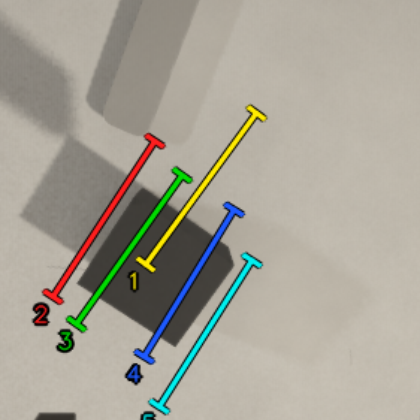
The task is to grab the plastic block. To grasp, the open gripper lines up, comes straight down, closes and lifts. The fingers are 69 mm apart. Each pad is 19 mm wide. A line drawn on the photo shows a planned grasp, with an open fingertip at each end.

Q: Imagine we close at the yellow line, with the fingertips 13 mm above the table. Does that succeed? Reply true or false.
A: false
